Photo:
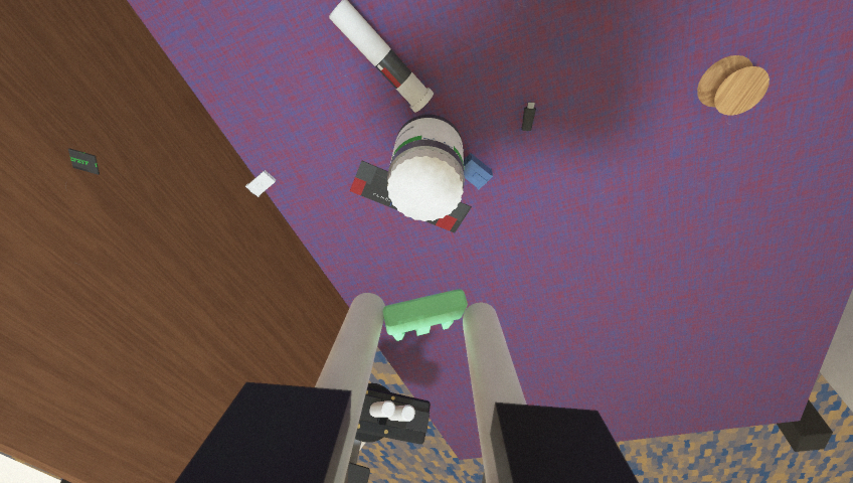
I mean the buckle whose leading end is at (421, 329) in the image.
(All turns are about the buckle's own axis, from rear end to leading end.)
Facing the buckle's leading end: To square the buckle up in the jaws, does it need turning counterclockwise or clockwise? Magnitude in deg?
Counterclockwise, 18°
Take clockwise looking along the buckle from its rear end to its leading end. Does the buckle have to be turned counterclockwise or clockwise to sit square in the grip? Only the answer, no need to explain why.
Clockwise
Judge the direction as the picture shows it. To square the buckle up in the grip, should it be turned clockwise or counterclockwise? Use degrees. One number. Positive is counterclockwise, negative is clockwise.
-18
